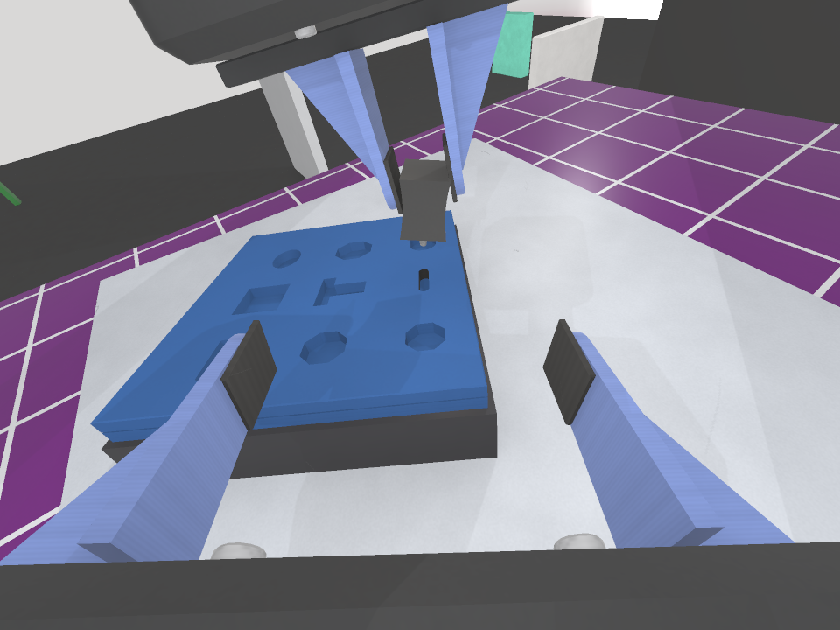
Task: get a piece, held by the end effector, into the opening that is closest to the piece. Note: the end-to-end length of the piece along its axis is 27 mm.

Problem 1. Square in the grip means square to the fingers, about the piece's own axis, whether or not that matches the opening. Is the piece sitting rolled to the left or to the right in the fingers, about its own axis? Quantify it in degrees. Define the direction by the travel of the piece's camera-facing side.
0°
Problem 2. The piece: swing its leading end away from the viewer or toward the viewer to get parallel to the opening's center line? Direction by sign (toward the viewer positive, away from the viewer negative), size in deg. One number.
0
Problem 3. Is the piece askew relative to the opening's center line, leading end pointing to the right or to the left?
Left
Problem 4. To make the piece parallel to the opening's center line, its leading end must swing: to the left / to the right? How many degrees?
Right, 9°
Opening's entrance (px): [423, 279]
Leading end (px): [423, 238]
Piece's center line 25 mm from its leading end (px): [425, 174]
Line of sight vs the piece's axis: 65°
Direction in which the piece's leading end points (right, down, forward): [-0.03, 0.80, 0.61]
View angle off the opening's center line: 58°
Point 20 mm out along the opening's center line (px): [417, 237]
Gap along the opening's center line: 19 mm
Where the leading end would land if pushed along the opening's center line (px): [429, 278]
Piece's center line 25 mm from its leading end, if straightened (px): [414, 175]
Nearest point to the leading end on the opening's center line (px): [417, 240]
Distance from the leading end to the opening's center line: 2 mm
